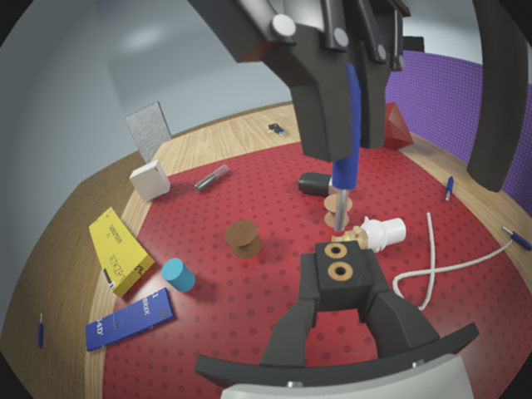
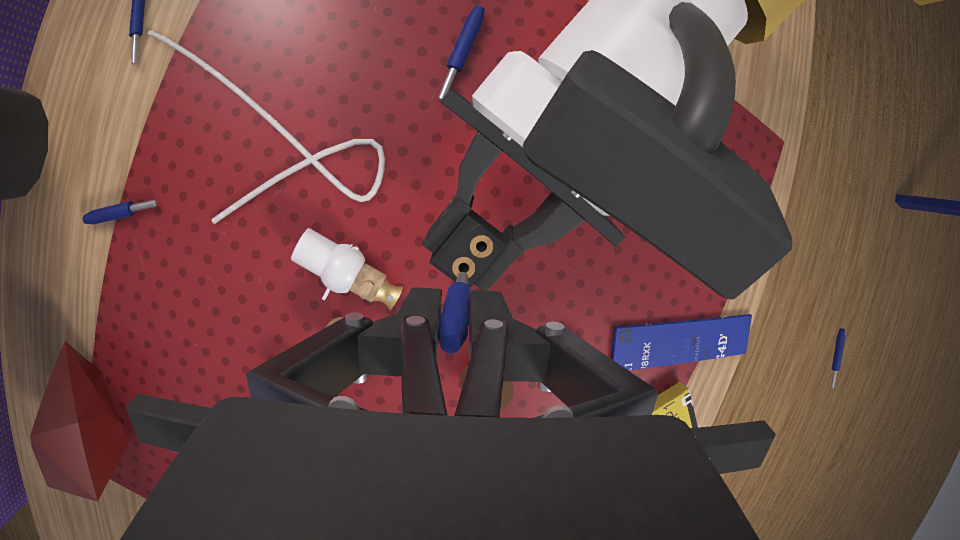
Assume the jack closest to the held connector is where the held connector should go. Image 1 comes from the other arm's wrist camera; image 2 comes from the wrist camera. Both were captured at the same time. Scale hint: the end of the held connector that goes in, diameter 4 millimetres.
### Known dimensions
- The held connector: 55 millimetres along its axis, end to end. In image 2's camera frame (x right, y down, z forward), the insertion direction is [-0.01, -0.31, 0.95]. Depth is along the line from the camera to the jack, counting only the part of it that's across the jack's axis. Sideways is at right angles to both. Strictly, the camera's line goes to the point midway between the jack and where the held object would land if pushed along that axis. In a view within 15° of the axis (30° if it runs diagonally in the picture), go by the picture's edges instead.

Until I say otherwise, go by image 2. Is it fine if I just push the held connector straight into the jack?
Yes. It's lined up and straight, so slide it straight in.
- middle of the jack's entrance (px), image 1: (335, 250)
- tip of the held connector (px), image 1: (338, 229)
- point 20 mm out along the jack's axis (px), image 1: (340, 207)
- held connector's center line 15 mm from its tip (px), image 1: (343, 193)
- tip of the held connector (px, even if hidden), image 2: (462, 276)
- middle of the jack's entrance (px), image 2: (463, 267)
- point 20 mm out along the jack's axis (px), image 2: (462, 285)
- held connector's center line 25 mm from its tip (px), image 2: (458, 301)
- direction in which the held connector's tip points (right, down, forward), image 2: [0.02, -0.30, 0.95]
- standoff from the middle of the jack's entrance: 1.04 cm
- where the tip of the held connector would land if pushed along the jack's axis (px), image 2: (463, 267)
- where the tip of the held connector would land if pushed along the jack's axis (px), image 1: (336, 250)
